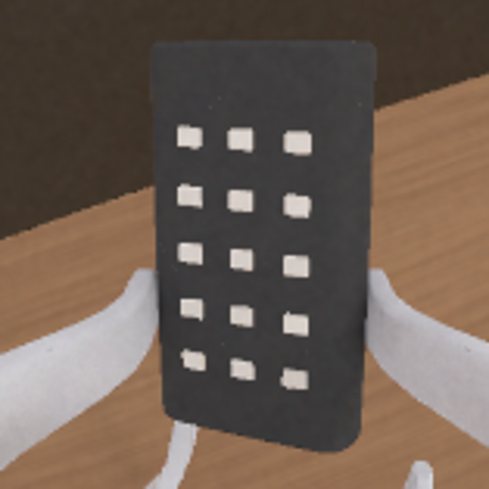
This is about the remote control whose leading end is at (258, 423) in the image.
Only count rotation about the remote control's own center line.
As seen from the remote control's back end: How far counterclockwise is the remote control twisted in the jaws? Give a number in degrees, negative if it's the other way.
-24

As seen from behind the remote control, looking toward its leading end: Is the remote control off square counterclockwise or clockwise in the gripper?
Clockwise

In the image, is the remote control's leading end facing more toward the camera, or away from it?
Away

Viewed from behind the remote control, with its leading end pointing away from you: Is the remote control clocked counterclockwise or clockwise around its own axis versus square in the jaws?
Clockwise

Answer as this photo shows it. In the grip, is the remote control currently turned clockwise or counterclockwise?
Clockwise
